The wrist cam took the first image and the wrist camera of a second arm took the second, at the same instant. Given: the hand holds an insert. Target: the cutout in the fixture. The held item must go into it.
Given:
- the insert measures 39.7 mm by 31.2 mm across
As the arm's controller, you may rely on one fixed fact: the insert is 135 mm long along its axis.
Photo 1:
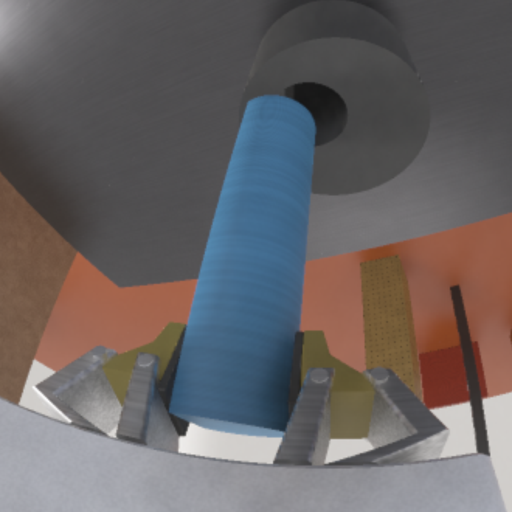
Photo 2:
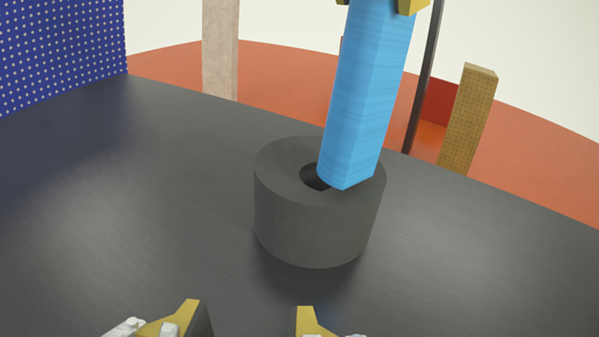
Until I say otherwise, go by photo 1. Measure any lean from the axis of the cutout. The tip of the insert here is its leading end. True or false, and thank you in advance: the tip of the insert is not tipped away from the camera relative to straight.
True
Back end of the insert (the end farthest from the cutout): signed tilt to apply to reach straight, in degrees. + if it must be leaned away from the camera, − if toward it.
-3°
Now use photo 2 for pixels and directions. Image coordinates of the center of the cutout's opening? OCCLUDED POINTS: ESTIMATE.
(326, 176)
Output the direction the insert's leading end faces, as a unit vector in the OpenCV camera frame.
[-0.15, 0.85, 0.51]
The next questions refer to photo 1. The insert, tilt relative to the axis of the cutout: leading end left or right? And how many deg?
Right, 1°
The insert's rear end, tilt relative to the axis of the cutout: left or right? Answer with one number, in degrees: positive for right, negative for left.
-1
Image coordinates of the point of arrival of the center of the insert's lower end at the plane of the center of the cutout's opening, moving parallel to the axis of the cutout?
(277, 116)
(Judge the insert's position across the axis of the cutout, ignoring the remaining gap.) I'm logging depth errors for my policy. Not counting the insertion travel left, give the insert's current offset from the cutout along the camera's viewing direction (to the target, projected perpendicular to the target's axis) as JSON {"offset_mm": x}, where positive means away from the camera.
{"offset_mm": 2.1}
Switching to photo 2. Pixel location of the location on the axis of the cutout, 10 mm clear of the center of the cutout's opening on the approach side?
(328, 164)
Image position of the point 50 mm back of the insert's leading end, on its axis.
(363, 103)
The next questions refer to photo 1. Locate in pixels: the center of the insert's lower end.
(275, 128)
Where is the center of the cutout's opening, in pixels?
(308, 116)
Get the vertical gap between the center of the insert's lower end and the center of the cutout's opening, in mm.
10.8 mm
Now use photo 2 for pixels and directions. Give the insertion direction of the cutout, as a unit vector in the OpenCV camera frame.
[-0.09, 0.85, 0.53]
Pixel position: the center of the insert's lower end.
(345, 174)
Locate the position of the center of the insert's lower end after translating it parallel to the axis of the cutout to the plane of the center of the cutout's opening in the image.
(343, 187)
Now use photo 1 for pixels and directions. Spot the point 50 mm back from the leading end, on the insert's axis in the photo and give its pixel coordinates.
(260, 207)
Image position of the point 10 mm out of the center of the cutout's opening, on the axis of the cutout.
(308, 127)
